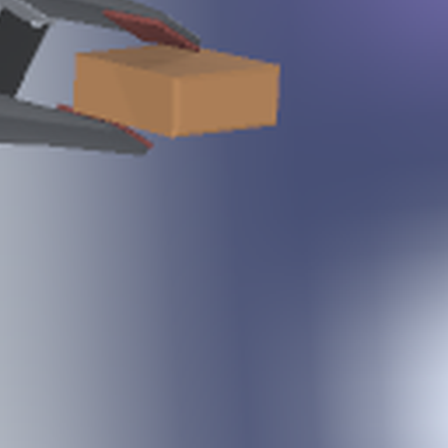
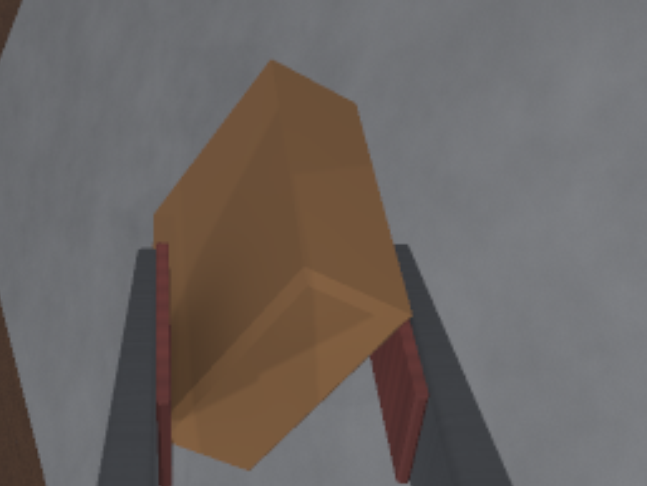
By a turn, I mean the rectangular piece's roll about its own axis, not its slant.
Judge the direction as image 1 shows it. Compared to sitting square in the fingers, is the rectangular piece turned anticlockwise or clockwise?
anticlockwise
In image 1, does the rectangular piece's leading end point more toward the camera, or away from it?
toward
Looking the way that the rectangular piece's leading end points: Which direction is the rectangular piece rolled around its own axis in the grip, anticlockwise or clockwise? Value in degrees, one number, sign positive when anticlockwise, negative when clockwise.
-31
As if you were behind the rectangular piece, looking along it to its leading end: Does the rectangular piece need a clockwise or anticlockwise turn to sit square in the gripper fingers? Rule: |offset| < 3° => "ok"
anticlockwise
